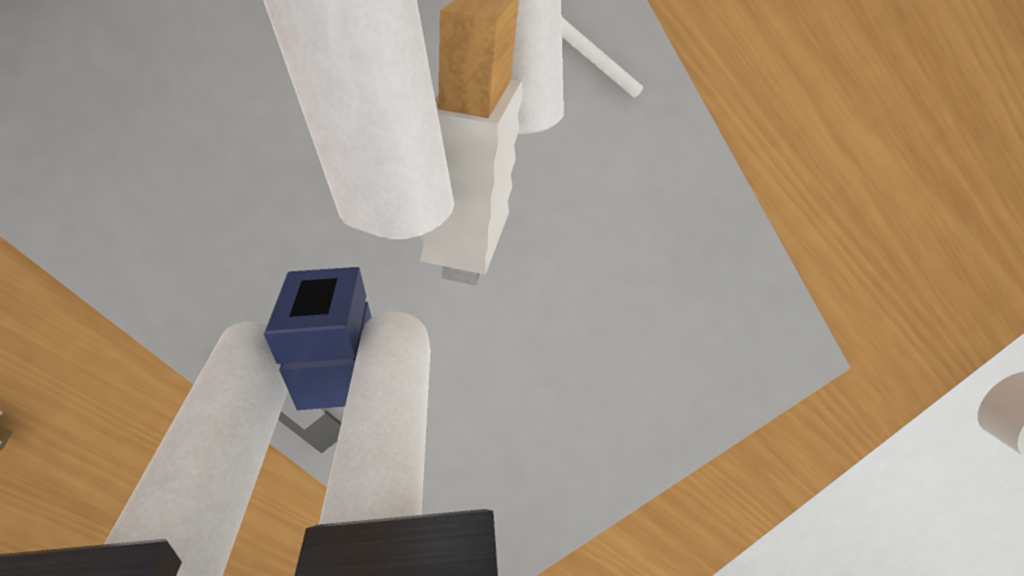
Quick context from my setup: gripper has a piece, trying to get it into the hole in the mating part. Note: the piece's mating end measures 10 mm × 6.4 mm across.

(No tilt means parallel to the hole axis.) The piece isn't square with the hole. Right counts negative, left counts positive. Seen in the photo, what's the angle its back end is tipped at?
-7°
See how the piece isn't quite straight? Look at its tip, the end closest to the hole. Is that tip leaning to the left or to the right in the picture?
Left
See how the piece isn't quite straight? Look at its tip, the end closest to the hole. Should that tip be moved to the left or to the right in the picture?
Right
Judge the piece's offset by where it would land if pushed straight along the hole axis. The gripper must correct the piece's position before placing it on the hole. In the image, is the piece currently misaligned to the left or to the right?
To the right
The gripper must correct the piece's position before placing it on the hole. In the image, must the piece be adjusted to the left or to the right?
To the left
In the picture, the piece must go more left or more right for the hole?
More left
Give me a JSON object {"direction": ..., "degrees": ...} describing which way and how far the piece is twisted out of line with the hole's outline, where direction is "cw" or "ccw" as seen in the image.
{"direction": "cw", "degrees": 16}
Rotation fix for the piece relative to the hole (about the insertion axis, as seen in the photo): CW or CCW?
CCW
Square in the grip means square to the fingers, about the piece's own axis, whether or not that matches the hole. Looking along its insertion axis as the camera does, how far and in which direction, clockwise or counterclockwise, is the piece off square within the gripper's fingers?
It's 20° counterclockwise off square in the fingers.
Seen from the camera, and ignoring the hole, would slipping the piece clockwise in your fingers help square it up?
Yes
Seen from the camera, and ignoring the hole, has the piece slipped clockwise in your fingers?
No
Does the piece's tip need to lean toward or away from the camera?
It needs to lean toward the camera.
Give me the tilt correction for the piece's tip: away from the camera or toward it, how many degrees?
Toward the camera, 3°
